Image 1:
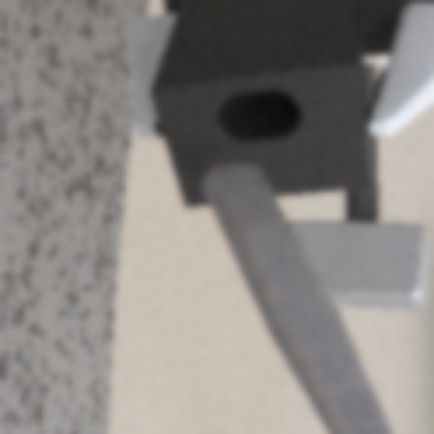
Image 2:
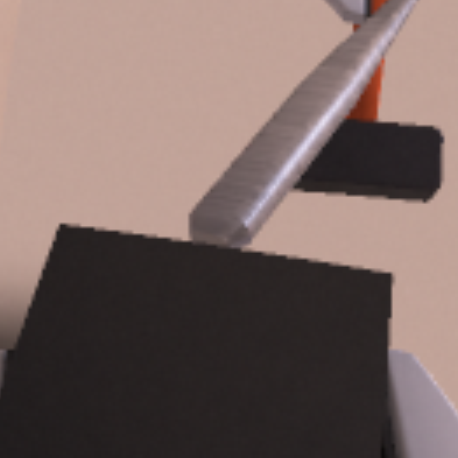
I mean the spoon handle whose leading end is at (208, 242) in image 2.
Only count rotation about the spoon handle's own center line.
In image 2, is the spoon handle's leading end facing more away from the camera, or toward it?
Toward
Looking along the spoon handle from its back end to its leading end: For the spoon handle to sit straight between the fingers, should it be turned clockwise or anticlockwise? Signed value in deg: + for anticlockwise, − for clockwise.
15.7
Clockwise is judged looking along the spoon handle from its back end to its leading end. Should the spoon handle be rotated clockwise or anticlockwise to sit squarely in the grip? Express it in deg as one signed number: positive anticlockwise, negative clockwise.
15.7
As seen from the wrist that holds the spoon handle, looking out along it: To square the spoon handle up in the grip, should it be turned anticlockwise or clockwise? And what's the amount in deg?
15.7° anticlockwise
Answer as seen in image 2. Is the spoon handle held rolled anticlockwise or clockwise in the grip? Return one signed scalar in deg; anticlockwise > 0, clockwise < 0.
15.7
